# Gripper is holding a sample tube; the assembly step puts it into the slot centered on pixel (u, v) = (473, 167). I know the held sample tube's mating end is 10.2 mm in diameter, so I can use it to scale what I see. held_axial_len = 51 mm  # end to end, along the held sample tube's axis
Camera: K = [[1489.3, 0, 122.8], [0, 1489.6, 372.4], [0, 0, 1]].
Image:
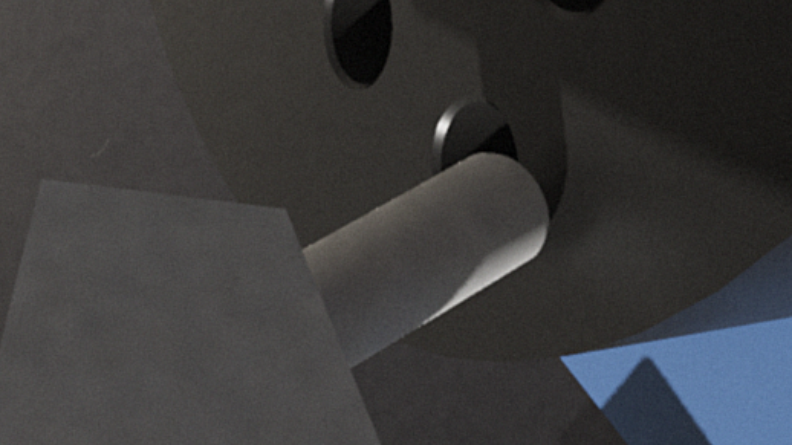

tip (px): x=507, y=203
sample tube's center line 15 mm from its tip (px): x=380, y=277
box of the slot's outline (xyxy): [435, 102, 514, 232]
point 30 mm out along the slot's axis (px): x=179, y=200
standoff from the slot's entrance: 0.0030 m
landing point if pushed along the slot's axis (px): x=535, y=200
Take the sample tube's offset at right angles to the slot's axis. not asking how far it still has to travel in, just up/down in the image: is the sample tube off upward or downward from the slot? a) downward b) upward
a
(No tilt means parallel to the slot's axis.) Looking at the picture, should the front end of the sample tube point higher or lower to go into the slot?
lower
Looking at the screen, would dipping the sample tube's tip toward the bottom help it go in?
Yes
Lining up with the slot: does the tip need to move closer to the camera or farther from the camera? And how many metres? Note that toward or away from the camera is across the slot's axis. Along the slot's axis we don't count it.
farther, 0.0084 m
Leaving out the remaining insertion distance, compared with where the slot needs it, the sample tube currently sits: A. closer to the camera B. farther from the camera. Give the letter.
A
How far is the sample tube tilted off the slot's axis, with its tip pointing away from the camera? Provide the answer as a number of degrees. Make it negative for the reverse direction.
+5
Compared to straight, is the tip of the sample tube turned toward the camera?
No
